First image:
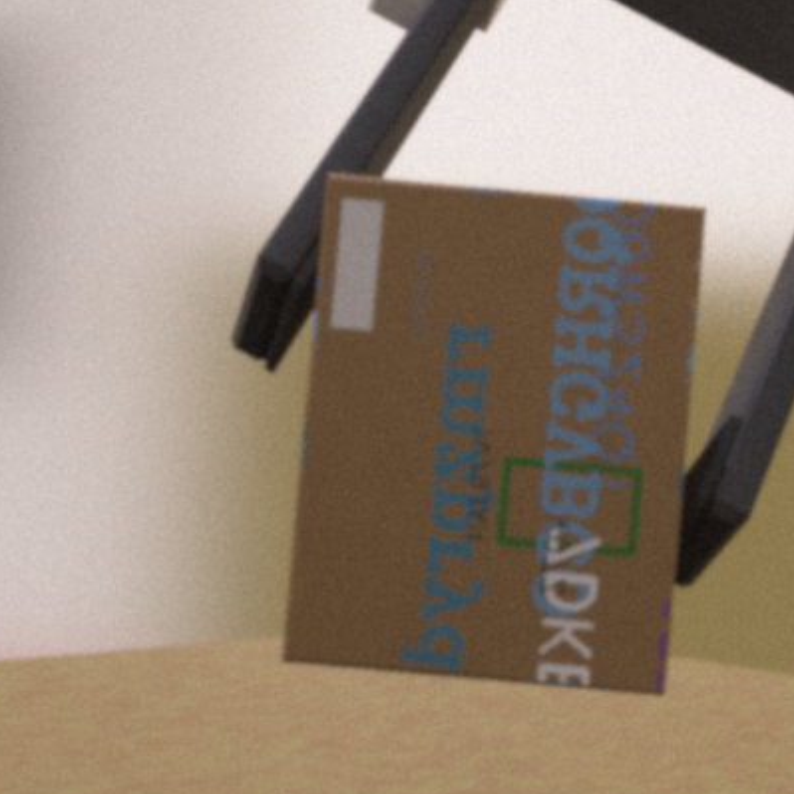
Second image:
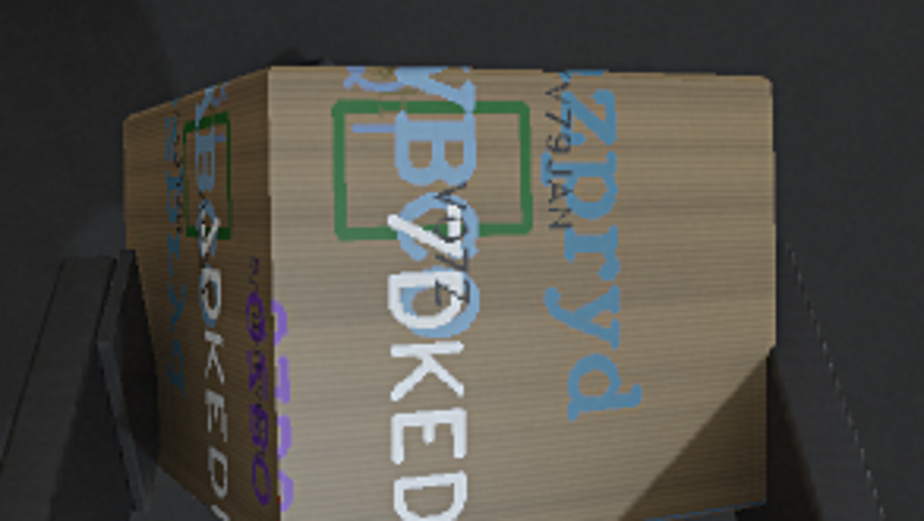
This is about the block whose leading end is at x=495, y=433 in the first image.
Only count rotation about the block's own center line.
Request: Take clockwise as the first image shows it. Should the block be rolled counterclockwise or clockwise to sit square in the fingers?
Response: Clockwise
